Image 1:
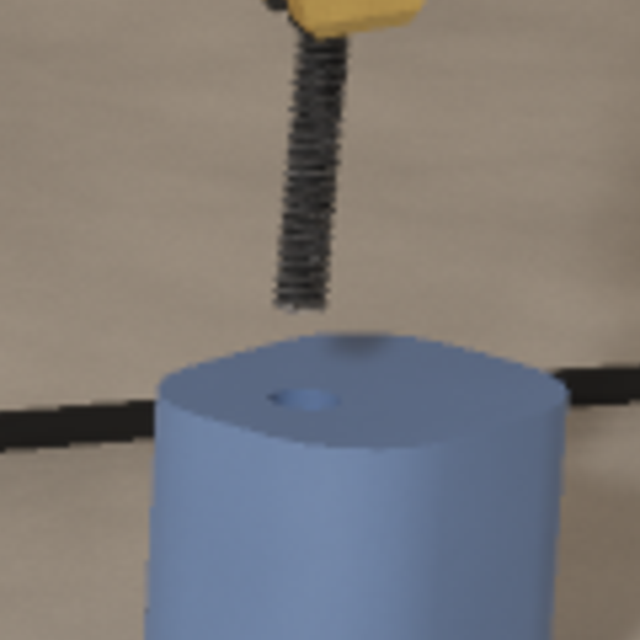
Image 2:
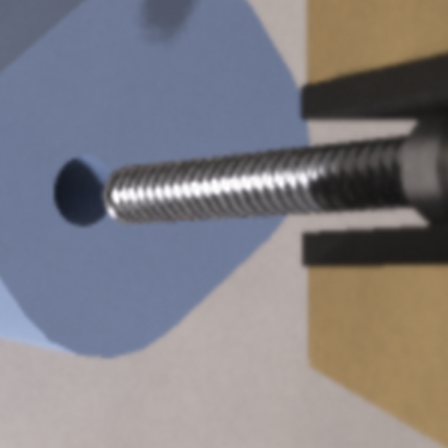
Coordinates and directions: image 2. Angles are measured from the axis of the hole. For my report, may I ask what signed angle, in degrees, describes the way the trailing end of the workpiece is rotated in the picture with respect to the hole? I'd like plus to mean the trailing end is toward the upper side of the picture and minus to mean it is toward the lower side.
+4.8°
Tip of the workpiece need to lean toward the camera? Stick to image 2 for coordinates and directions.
No
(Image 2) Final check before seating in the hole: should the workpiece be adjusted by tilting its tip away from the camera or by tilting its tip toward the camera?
It should be adjusted by tilting its tip 2.8° away from the camera.
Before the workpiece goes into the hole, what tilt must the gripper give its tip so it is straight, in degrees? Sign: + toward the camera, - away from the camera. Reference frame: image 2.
-2.8°
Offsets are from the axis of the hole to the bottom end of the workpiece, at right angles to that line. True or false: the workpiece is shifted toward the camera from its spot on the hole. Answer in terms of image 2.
True
